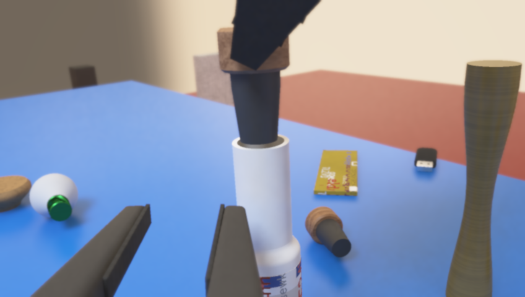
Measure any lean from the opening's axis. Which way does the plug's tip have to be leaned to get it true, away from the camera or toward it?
Away
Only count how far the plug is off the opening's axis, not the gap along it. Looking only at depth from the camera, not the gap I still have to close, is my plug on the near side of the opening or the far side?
It's on the near side.
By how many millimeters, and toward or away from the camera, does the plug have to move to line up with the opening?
3 mm away from the camera.
